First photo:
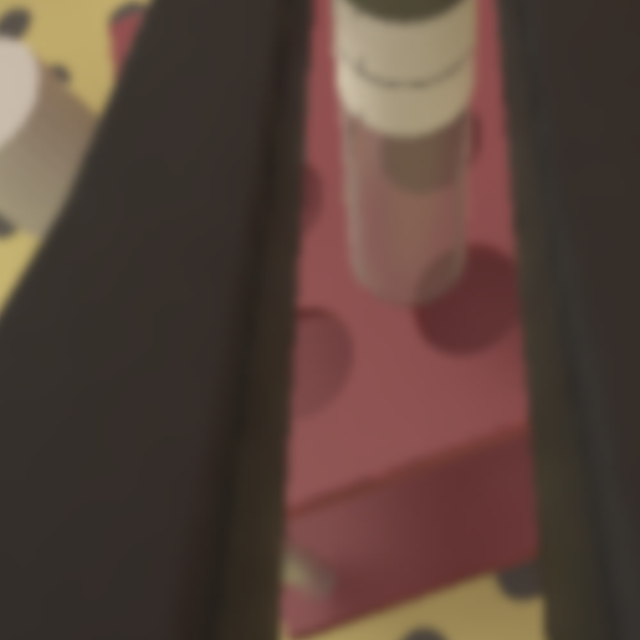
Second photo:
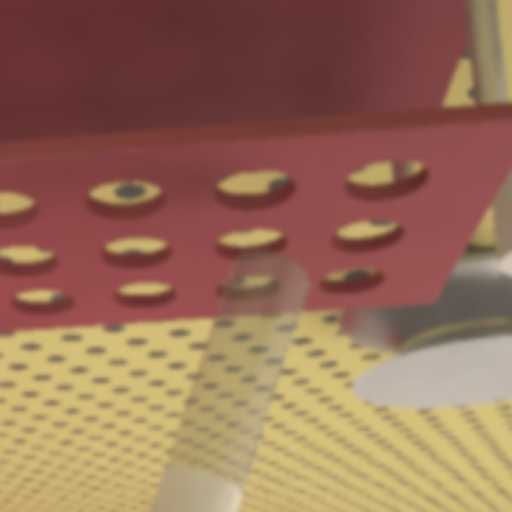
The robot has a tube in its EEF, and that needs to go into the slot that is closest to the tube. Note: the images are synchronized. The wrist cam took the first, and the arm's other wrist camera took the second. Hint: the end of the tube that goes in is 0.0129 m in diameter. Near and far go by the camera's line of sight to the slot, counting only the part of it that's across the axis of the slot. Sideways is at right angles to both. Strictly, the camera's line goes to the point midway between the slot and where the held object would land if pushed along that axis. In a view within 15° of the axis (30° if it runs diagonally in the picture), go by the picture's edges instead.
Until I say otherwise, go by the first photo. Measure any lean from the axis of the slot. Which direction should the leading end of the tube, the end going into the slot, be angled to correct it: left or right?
right

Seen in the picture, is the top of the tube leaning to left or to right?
right

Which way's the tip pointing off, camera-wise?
Away from the camera.

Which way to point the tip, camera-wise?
Toward the camera.
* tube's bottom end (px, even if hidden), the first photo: (407, 253)
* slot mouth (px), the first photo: (467, 298)
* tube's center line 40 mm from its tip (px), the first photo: (405, 65)
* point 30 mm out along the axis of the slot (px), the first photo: (369, 184)
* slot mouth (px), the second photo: (255, 191)
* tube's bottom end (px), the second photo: (273, 268)
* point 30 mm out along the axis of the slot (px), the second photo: (266, 365)
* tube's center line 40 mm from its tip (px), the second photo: (199, 492)
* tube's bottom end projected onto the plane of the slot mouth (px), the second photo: (267, 191)
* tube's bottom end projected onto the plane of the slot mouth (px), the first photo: (450, 302)
